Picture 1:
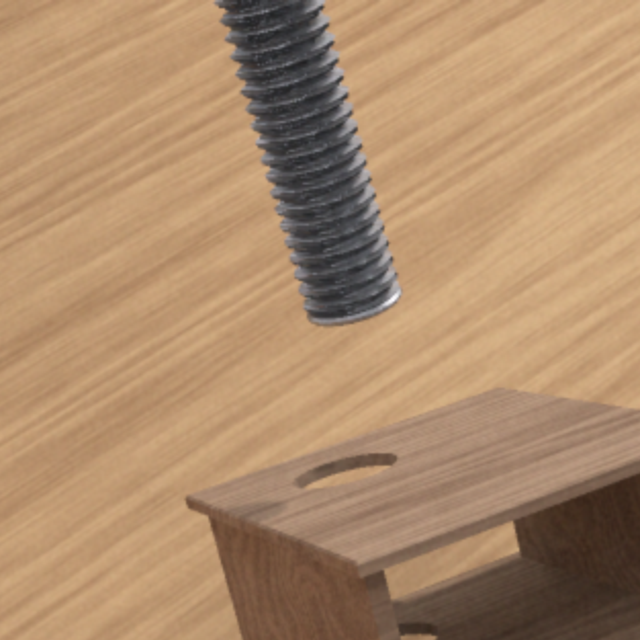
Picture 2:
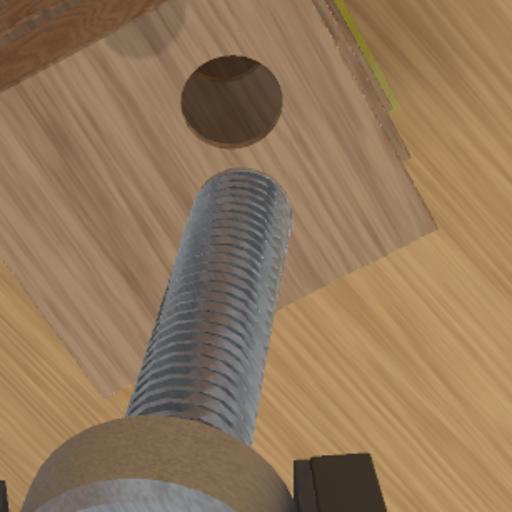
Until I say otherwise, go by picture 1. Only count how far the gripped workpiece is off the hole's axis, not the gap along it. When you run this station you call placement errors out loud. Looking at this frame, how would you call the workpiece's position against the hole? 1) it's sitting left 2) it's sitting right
2
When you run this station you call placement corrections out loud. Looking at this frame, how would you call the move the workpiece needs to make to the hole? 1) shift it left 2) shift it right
1
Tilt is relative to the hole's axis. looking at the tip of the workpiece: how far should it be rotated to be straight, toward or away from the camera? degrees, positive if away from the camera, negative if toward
-10°
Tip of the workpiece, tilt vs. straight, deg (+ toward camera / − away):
-10°
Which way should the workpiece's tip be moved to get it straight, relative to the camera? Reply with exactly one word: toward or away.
toward
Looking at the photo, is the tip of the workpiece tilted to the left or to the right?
To the right.
